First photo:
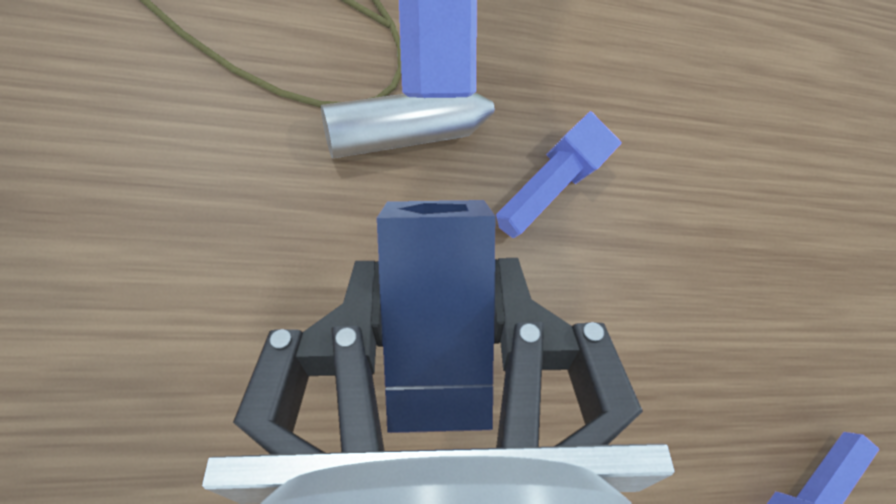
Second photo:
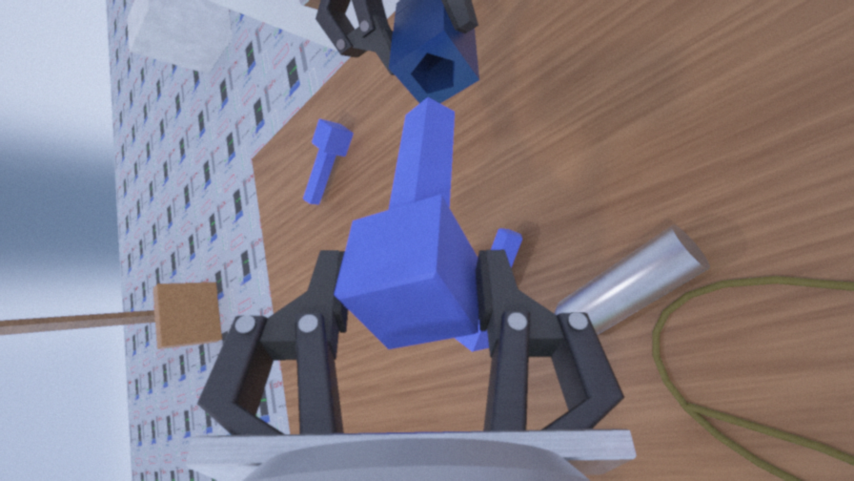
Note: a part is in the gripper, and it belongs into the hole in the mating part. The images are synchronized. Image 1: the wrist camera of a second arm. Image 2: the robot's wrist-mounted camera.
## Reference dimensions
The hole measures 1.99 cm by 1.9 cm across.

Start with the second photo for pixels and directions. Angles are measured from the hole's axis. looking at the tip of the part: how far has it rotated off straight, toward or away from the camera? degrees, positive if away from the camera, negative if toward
+4°
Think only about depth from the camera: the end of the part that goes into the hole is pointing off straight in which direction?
Away from the camera
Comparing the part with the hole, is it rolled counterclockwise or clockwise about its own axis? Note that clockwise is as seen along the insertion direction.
clockwise
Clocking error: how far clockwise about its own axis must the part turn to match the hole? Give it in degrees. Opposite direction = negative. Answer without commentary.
-11
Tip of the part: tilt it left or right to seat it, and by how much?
Left by 3°
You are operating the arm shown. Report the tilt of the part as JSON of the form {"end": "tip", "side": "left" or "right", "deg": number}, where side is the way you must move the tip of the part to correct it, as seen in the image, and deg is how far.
{"end": "tip", "side": "left", "deg": 3}
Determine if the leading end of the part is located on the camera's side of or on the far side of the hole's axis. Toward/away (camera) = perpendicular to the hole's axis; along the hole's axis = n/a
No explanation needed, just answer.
far side
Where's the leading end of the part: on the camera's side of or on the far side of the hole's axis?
far side
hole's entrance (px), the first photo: (435, 208)
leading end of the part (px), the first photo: (441, 96)
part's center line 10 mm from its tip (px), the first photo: (440, 54)
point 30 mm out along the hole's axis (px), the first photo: (433, 90)
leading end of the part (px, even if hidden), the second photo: (431, 118)
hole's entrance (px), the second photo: (434, 74)
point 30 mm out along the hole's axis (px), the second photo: (434, 117)
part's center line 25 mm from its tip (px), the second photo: (426, 157)
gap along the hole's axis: 29 mm
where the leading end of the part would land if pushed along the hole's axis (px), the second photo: (431, 77)
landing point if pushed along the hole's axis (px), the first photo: (442, 207)
